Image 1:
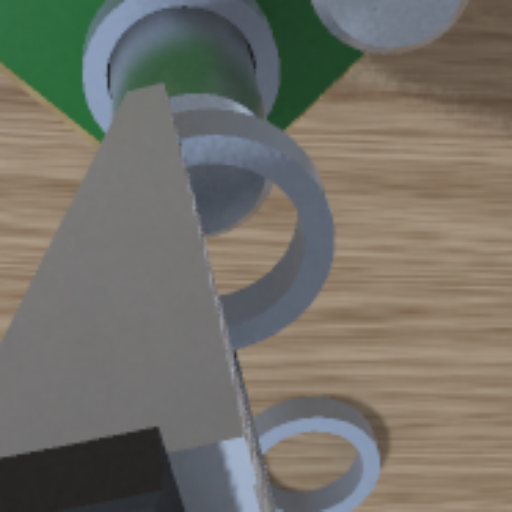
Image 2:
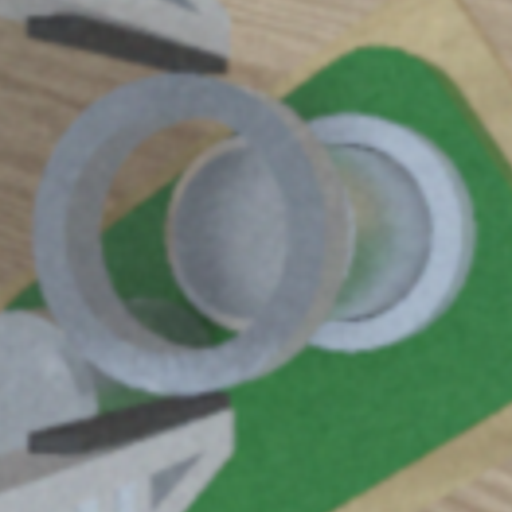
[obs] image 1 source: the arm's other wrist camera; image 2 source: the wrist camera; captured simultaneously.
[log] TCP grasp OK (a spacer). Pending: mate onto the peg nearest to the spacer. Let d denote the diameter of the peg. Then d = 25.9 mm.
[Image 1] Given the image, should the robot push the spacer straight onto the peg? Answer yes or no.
Yes. It's lined up and straight, so push it straight on.
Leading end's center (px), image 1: (204, 219)
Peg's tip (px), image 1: (195, 174)
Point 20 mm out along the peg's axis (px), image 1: (204, 239)
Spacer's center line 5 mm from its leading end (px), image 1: (206, 236)
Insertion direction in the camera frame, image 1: [0.01, -0.40, 0.91]
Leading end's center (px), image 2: (203, 233)
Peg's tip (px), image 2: (252, 233)
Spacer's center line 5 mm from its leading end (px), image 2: (185, 234)
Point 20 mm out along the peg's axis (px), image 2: (186, 233)
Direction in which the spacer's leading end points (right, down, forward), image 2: [0.39, -0.01, 0.92]
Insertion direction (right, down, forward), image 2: [0.39, -0.01, 0.92]
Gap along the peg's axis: 14.4 mm
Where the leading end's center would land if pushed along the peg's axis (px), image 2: (249, 233)
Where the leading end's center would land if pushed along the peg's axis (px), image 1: (197, 173)
